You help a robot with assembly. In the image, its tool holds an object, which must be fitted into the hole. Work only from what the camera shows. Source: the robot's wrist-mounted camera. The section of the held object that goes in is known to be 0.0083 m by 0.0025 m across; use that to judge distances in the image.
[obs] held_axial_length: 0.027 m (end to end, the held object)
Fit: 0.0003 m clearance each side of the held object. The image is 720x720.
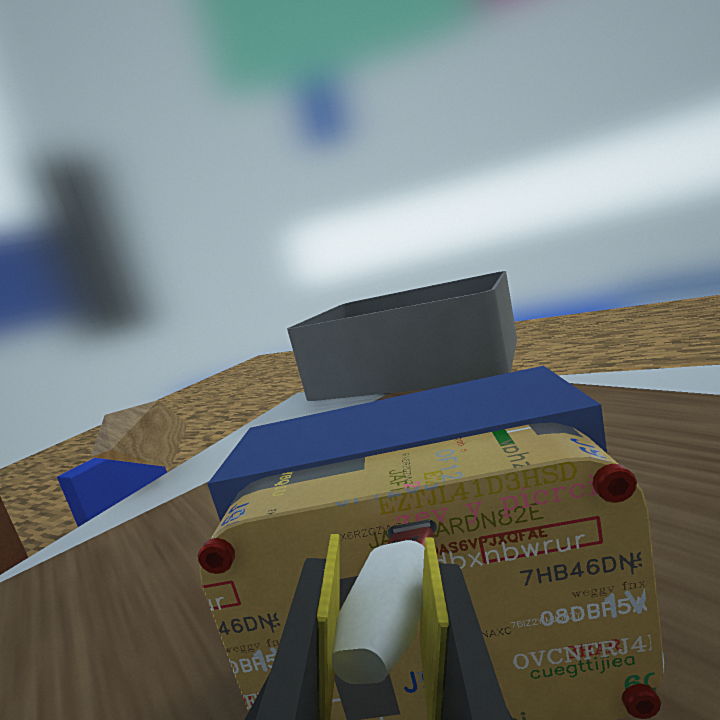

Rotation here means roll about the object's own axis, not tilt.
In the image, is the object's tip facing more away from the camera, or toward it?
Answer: Away

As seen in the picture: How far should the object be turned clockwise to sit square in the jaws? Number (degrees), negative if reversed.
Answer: 27

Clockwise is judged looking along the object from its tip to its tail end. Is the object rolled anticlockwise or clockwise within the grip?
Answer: Clockwise

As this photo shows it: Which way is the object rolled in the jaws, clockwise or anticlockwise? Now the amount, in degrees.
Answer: Anticlockwise, 27°

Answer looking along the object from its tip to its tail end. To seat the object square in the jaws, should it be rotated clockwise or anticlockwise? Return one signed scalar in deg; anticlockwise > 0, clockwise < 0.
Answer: 27
